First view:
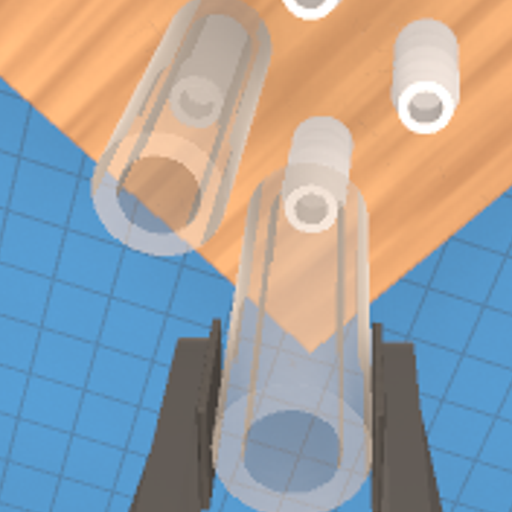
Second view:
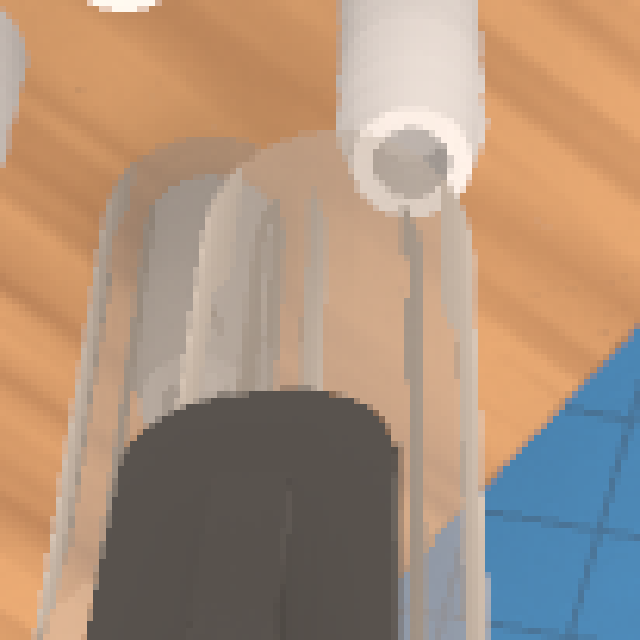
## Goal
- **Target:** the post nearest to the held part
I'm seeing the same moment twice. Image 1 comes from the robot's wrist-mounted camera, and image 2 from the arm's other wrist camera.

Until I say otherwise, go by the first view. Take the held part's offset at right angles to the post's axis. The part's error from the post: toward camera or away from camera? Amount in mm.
Toward camera, 4 mm.
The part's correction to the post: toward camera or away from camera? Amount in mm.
Away from camera, 4 mm.
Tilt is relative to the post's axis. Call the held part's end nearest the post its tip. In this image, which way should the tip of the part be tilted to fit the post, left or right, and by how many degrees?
Right, 3 degrees
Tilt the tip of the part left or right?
Right
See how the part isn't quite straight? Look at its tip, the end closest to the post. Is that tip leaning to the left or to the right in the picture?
Left
